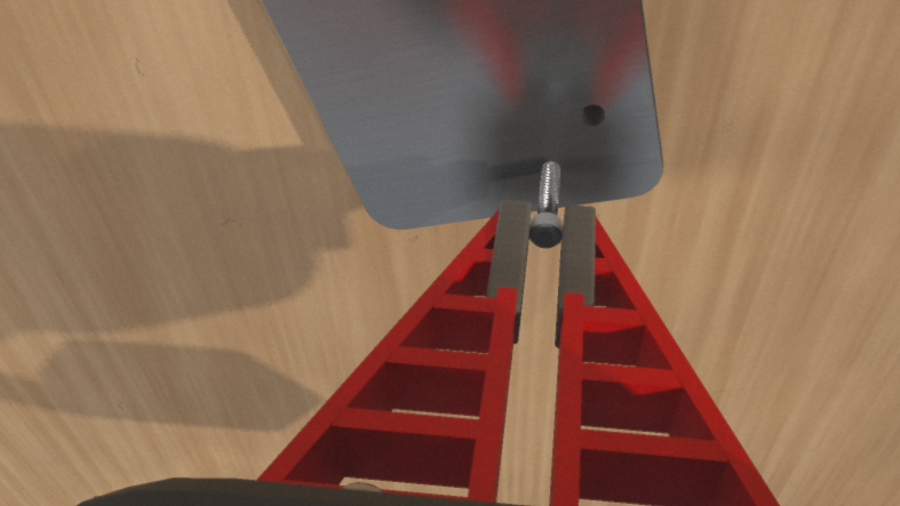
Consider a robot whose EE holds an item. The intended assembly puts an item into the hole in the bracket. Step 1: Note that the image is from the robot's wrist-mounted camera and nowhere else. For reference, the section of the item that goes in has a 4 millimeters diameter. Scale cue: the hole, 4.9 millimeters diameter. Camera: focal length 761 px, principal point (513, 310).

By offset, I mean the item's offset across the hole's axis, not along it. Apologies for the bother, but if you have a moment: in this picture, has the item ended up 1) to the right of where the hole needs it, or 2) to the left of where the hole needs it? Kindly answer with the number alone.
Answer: 2

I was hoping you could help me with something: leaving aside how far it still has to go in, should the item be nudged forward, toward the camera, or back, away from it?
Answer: forward
